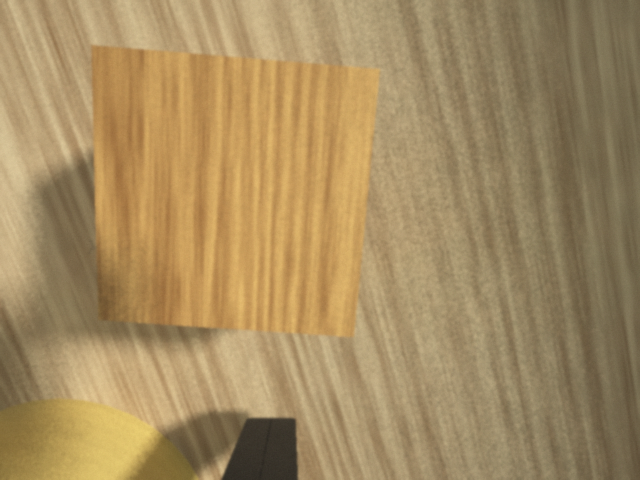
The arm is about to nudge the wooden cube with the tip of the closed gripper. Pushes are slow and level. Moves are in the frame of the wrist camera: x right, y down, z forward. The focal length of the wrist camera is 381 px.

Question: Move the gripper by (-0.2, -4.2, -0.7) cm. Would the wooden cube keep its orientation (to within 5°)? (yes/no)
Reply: yes
